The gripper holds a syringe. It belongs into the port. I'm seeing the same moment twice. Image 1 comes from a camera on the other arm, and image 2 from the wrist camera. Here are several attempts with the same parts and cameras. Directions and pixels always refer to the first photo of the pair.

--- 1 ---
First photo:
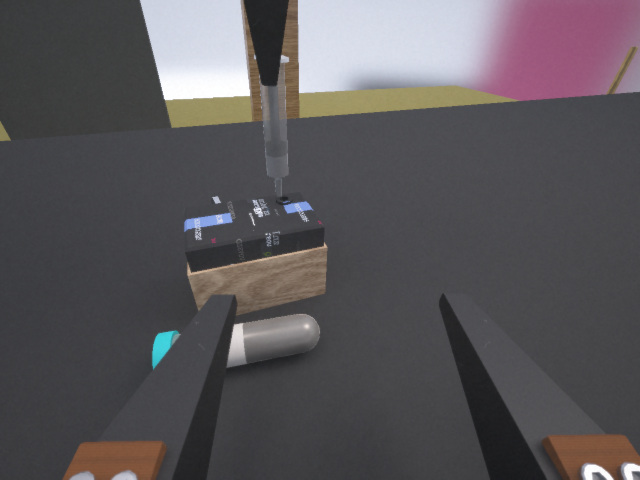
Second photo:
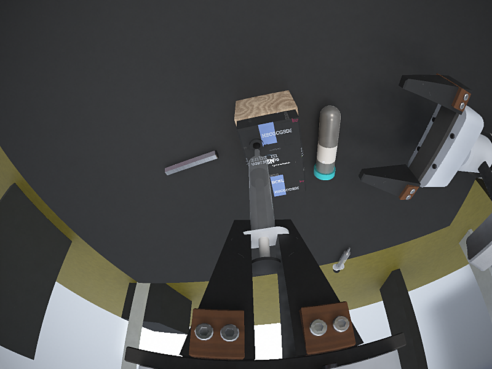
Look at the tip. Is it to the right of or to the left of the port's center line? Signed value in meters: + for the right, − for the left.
-0.0030

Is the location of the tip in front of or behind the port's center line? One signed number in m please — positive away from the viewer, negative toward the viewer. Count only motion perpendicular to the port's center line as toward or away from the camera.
-0.0002

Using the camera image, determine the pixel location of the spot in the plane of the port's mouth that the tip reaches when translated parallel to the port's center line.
[279, 198]

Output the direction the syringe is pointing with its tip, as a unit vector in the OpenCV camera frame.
[-0.03, 0.81, 0.58]

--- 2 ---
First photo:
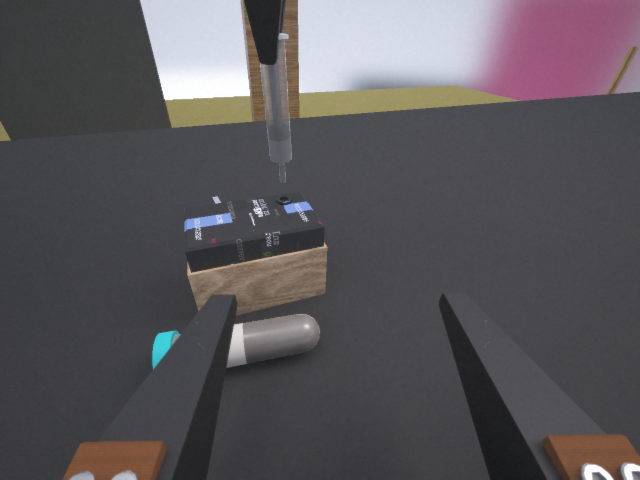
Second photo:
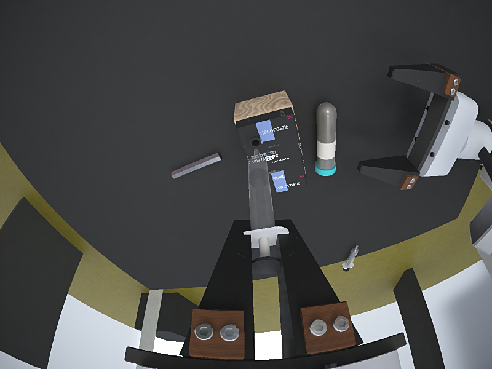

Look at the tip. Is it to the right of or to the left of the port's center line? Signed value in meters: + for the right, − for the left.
-0.0001

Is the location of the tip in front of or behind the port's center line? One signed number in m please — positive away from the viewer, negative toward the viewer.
0.0000

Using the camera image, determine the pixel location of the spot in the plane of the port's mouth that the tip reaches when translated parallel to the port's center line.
[283, 198]

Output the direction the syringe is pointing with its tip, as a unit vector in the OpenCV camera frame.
[0.01, 0.81, 0.59]

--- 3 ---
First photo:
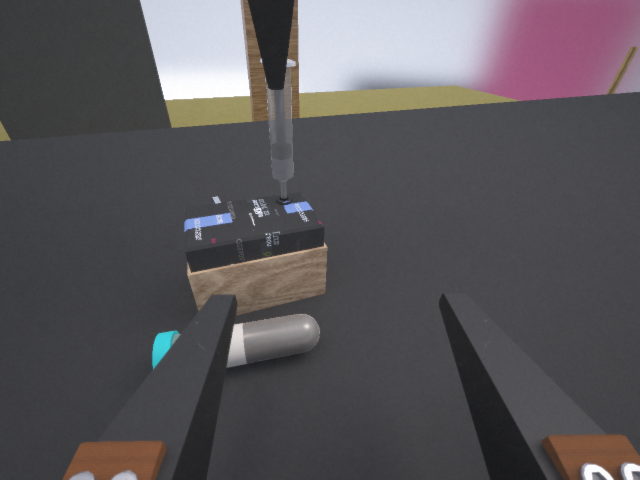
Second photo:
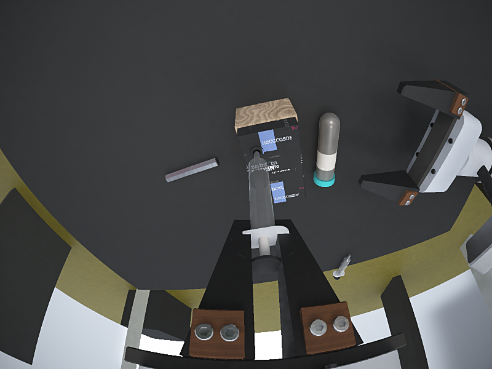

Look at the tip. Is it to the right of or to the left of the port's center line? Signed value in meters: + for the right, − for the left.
0.0000

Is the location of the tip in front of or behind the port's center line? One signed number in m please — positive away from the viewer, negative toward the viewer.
0.0000

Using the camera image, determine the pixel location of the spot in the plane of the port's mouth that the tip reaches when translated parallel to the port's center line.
[284, 198]

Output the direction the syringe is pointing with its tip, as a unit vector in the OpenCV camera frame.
[-0.03, 0.81, 0.58]

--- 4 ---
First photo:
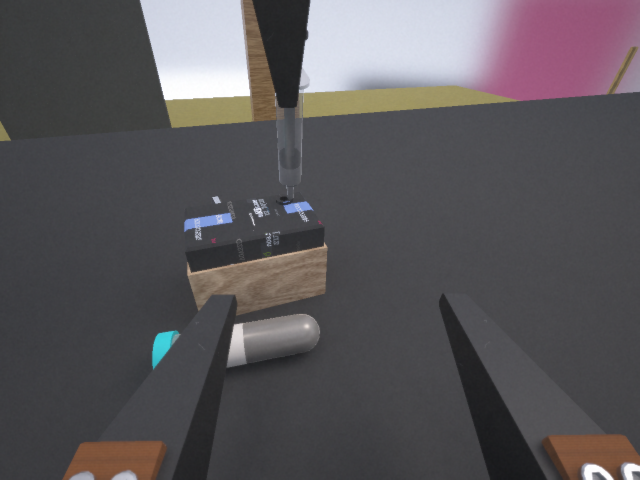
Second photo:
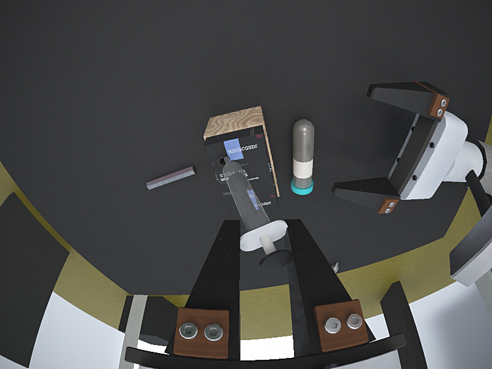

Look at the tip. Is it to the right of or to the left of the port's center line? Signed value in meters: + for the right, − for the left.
0.0038

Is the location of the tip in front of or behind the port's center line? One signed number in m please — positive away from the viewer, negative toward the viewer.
-0.0026

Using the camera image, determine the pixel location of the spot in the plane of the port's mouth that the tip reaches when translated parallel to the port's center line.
[290, 200]

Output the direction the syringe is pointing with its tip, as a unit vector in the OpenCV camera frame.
[-0.07, 0.60, 0.79]

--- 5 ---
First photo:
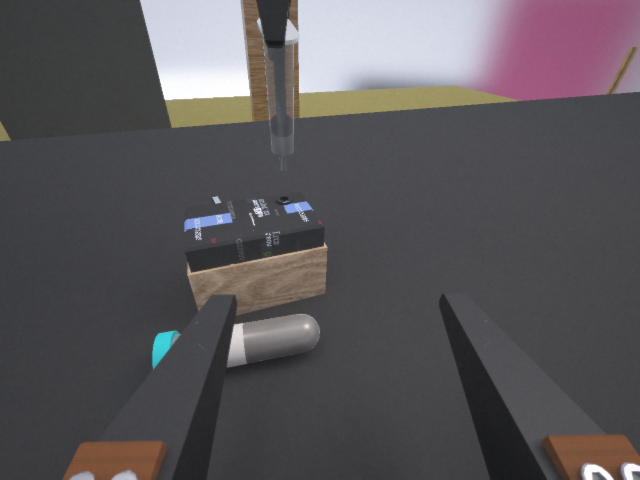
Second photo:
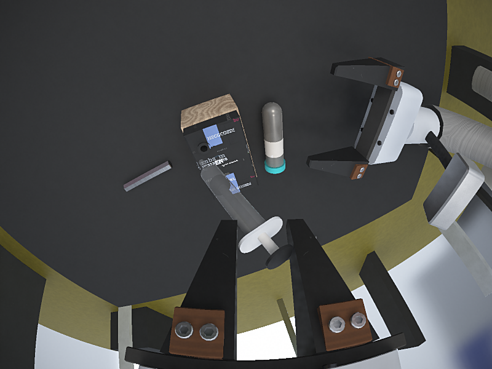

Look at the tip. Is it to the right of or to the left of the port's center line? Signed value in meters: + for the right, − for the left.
0.0006

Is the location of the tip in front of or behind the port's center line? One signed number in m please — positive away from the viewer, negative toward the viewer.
0.0034

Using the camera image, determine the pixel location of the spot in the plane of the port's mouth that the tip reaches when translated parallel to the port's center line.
[285, 196]

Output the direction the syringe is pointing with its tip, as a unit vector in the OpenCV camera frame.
[-0.06, 0.59, 0.80]

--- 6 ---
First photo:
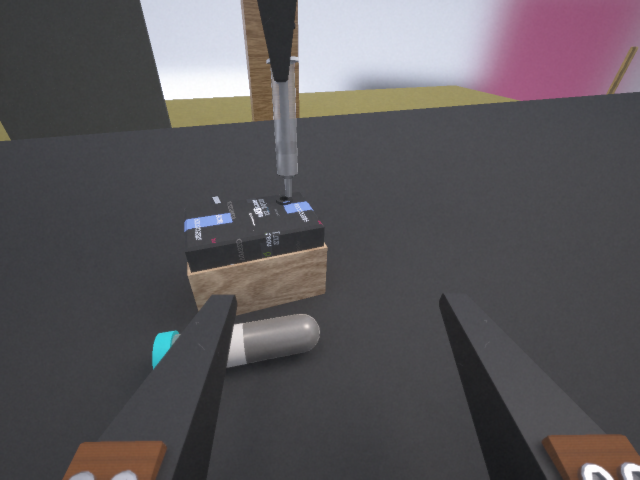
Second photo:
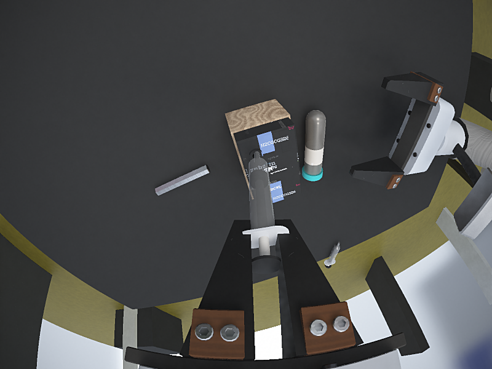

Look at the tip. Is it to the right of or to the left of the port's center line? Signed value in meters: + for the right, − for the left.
0.0029

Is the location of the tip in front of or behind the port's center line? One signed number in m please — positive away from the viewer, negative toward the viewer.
0.0000

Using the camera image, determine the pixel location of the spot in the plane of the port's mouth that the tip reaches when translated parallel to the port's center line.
[288, 198]

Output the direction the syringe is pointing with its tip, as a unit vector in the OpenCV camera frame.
[0.00, 0.91, 0.42]
